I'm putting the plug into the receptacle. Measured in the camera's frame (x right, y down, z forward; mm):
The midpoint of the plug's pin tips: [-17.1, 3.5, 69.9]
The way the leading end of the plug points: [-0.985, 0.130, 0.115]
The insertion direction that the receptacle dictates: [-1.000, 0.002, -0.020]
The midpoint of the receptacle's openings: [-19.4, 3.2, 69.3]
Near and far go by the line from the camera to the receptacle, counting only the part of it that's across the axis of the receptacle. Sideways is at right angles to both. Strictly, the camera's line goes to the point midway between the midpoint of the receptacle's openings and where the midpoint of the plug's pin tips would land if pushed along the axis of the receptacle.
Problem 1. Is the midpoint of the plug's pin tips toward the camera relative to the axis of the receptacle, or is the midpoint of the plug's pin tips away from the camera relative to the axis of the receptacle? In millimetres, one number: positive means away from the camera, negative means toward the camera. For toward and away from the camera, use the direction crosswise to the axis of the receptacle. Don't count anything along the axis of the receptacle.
0.5
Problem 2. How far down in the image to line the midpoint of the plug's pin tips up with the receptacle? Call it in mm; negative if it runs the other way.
-0.3
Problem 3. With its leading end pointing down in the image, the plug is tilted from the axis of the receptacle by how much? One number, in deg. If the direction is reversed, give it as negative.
6.9
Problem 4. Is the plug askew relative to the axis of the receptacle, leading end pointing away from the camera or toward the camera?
Away
